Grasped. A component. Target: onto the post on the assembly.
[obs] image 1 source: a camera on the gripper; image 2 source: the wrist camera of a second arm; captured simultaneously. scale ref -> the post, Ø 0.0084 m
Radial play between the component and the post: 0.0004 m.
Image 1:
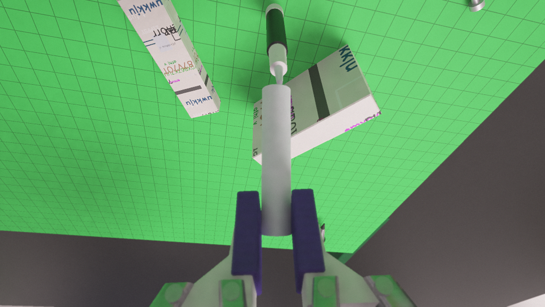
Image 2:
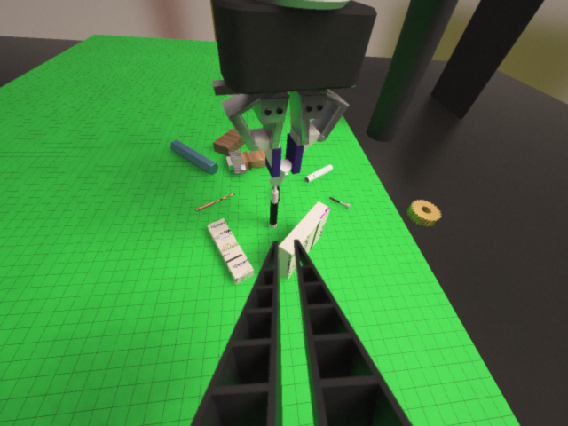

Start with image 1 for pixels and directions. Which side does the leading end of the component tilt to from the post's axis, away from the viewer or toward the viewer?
Toward

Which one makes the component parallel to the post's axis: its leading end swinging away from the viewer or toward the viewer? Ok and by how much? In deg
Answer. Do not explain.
Away, 35 deg

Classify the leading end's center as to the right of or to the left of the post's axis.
Left

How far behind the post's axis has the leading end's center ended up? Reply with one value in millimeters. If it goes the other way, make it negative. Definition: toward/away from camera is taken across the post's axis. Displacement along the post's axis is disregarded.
-0.2

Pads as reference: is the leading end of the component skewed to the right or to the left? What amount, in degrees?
Right, 2 deg

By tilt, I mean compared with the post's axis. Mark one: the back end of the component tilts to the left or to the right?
left

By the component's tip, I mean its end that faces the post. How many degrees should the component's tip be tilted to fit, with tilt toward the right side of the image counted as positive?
-4°
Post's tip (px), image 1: [279, 82]
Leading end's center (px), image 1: [276, 89]
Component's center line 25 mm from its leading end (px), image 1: [276, 151]
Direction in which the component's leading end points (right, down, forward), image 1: [0.00, -0.99, 0.14]
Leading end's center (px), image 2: [274, 181]
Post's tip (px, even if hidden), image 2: [275, 184]
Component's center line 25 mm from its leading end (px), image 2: [278, 175]
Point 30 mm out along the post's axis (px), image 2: [276, 162]
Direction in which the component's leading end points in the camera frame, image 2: [-0.21, 0.11, 0.97]
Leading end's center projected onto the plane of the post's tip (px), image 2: [274, 184]
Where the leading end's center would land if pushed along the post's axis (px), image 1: [275, 82]

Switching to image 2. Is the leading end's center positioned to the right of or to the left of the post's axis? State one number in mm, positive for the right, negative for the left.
-1.5

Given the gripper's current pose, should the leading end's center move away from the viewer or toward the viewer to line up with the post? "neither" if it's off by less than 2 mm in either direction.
neither

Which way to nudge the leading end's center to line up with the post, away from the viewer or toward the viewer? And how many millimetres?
Away, 0.4 mm
